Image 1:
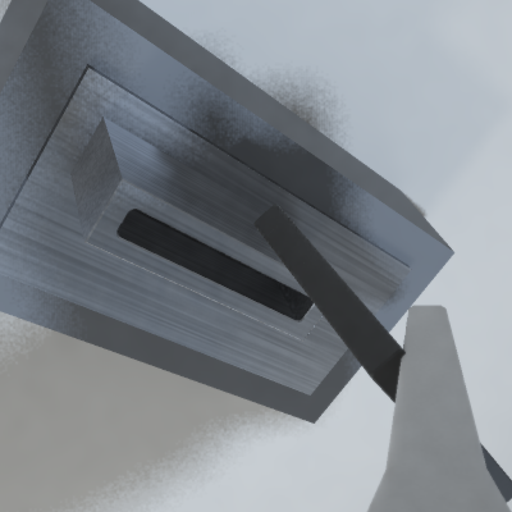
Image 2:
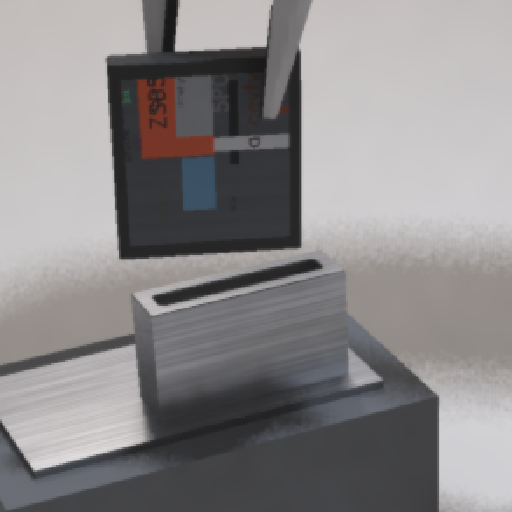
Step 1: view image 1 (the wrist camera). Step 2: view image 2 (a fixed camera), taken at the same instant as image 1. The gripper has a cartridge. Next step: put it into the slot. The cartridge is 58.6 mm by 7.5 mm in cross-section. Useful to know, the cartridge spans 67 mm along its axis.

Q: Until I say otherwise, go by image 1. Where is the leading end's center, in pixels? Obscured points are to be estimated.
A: (331, 290)
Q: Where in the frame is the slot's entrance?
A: (225, 271)
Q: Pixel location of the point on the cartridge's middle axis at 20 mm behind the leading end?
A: (362, 327)
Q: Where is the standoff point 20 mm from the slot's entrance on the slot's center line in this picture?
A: (242, 311)
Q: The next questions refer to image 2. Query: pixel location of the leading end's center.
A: (210, 248)
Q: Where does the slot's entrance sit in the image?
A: (238, 281)
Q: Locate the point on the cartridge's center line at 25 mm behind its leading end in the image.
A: (207, 179)
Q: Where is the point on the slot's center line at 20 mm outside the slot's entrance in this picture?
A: (235, 227)
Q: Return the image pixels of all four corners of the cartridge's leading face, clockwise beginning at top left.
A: (118, 248), (299, 237), (301, 248), (119, 260)
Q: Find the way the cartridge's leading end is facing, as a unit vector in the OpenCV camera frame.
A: [0.01, 0.81, 0.59]
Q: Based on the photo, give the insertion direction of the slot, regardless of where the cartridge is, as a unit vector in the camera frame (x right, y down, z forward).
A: [0.05, 0.85, 0.52]
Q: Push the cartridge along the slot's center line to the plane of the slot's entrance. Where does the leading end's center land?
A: (214, 312)
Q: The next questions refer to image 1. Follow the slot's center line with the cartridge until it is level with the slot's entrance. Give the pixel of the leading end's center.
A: (305, 247)
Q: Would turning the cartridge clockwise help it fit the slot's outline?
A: No.
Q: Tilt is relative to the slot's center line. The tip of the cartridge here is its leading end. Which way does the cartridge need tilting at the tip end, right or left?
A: Right
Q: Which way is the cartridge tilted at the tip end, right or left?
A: Left
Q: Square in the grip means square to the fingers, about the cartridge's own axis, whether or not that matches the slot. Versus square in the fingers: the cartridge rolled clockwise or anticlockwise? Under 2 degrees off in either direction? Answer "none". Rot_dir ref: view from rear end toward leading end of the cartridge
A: Anticlockwise
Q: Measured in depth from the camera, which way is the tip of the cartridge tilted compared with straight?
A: Away from the camera
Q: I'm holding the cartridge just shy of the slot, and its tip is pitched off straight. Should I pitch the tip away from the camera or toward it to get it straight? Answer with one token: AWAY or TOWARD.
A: TOWARD
